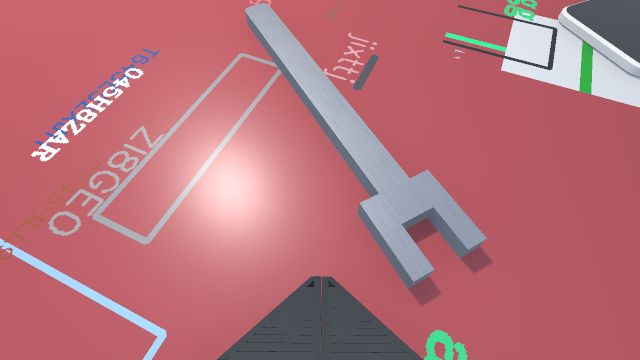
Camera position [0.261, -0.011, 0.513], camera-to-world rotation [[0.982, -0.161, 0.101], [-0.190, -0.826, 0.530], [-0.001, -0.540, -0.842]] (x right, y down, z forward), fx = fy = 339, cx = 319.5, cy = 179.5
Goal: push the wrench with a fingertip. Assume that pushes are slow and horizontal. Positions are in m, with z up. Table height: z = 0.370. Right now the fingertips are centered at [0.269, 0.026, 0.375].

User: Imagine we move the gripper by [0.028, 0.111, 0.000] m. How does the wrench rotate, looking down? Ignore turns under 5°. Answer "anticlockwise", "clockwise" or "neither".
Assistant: neither

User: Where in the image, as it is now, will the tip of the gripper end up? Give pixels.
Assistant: [331, 87]

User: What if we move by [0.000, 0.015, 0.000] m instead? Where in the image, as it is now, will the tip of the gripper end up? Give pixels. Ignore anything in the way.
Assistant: [314, 249]
